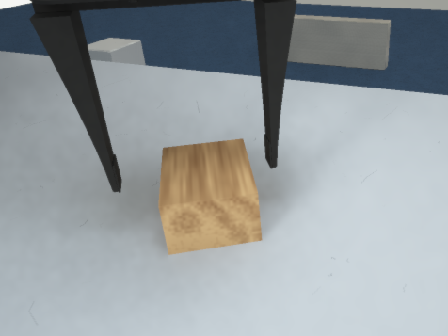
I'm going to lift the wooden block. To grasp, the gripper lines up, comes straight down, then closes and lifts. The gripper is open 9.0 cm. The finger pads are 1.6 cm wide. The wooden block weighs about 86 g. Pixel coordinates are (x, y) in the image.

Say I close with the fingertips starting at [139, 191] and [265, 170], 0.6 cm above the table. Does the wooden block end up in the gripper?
Yes.
